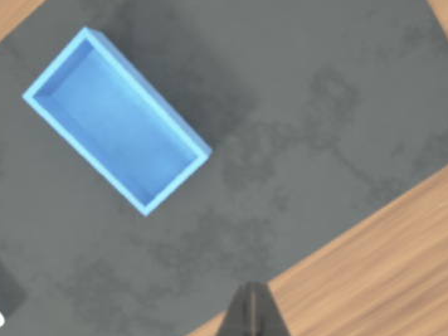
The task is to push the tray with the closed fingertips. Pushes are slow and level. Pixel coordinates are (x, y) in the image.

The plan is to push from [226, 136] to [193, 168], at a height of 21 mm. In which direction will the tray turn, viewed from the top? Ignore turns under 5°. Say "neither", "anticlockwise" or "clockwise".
clockwise
